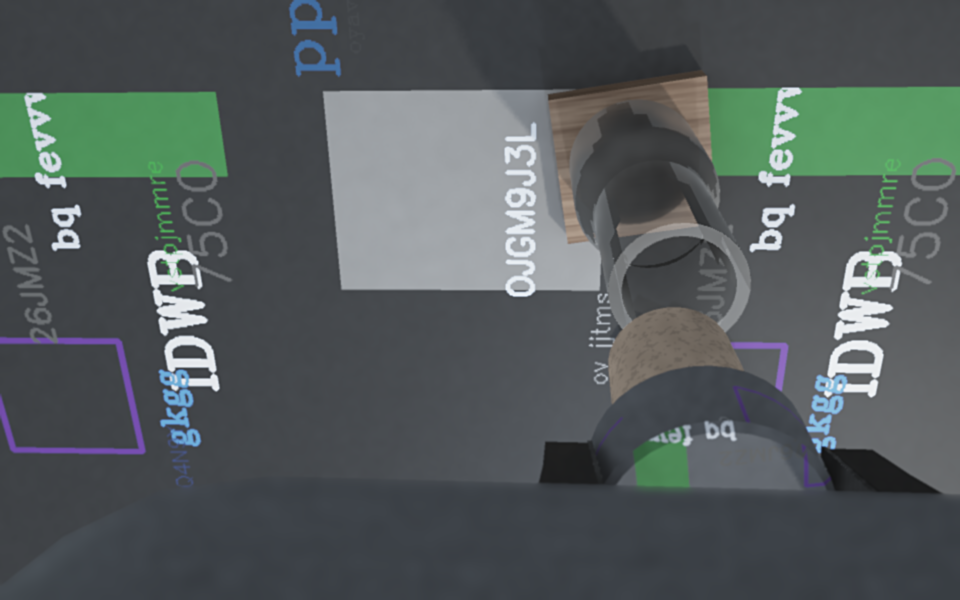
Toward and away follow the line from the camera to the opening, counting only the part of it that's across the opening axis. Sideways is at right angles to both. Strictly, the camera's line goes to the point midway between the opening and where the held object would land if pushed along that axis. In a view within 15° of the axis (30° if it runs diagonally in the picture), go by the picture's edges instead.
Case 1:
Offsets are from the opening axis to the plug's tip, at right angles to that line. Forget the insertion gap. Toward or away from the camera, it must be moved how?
Away from the camera

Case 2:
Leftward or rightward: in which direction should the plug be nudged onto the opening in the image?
Rightward

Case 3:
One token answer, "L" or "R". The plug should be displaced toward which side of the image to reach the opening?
R

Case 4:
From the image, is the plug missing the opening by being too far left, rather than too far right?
Yes
